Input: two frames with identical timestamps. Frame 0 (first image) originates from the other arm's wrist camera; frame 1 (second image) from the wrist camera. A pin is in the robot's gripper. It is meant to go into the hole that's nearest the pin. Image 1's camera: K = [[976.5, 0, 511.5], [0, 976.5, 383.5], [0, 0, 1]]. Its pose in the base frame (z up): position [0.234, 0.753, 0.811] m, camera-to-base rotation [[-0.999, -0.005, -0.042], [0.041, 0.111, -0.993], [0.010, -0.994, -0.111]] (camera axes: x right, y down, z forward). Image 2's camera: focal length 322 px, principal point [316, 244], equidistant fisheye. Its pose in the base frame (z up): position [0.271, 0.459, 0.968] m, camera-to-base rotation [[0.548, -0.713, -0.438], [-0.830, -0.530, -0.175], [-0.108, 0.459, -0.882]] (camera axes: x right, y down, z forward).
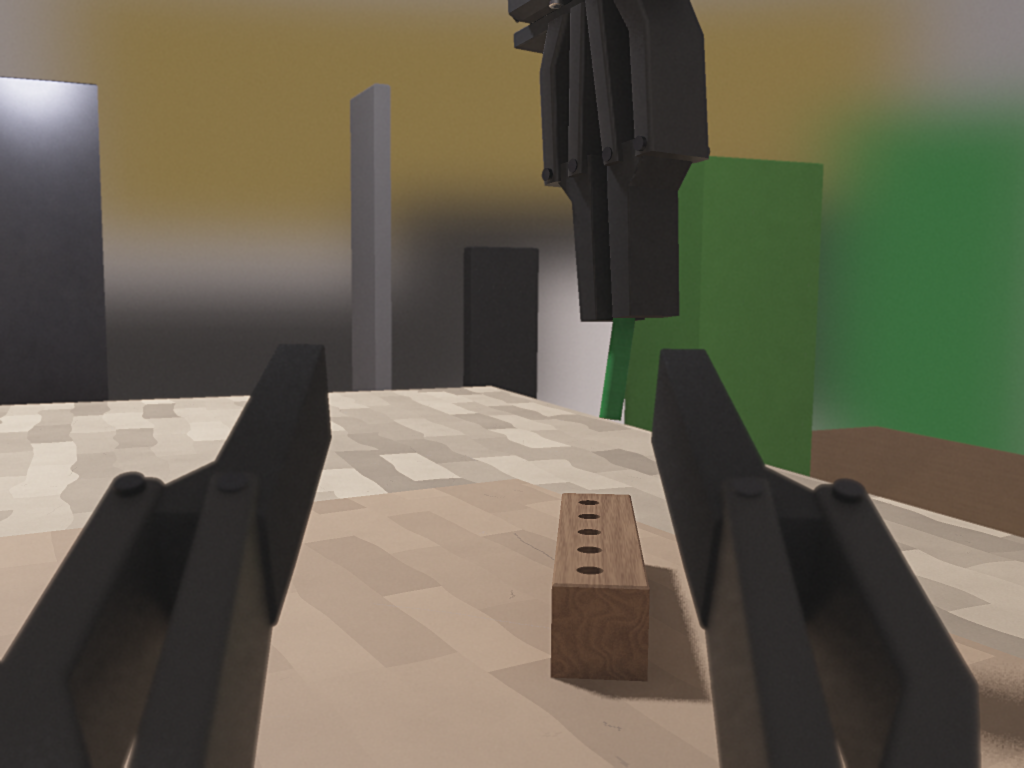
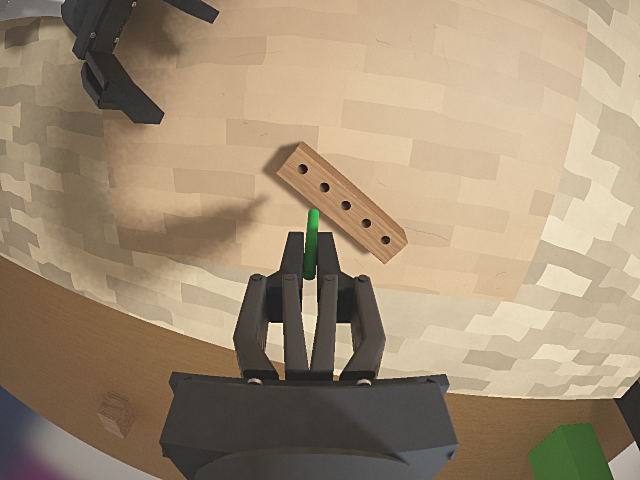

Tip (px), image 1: [610, 419]
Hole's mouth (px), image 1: [589, 549]
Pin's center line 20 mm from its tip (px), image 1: [618, 359]
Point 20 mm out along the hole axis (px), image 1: [590, 491]
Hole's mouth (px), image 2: [324, 187]
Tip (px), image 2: [313, 213]
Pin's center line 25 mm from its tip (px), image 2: [311, 236]
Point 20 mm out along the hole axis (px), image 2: [322, 195]
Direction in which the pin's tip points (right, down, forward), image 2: [0.04, -0.65, 0.76]
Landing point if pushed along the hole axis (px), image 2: [320, 192]
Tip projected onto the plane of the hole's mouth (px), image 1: [607, 550]
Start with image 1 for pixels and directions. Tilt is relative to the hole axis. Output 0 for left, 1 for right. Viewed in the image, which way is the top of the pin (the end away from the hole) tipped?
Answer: 1
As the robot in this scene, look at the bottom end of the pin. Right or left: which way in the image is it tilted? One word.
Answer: left
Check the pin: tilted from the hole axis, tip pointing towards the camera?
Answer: Yes
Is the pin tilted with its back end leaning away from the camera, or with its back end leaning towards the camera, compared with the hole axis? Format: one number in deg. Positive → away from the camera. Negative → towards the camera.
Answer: 11
